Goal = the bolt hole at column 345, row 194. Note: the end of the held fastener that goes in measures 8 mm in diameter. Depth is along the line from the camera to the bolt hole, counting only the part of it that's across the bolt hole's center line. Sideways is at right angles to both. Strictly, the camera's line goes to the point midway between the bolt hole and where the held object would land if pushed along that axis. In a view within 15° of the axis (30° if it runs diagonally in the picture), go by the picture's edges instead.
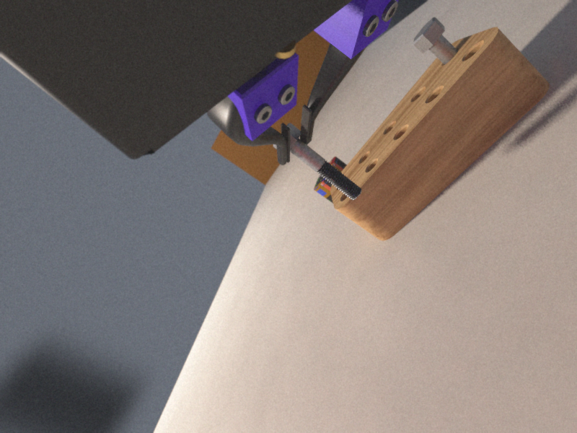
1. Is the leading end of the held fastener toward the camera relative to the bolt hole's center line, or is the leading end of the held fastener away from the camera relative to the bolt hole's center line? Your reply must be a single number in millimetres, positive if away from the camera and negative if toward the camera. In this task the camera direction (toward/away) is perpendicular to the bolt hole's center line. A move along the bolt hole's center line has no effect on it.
-18.0

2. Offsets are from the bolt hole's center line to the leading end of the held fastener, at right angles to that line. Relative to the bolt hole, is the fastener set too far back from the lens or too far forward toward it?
Too far forward toward the lens, 18.0 mm.

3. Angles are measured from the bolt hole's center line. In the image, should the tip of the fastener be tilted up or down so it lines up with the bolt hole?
up

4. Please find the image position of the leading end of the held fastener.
x=356, y=194

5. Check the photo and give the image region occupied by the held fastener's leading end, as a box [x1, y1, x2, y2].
[351, 188, 362, 200]

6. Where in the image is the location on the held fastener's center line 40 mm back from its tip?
x=298, y=147

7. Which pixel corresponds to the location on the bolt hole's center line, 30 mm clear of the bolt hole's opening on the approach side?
x=306, y=166

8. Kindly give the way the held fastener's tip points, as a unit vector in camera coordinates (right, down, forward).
[0.80, 0.57, 0.20]

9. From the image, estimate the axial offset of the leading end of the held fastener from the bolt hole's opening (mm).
1.5 mm

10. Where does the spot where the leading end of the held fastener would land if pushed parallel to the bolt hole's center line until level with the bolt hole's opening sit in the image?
x=358, y=196

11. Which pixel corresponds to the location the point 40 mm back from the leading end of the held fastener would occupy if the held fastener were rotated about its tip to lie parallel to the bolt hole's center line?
x=296, y=150

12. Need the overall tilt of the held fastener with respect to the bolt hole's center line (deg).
2 degrees
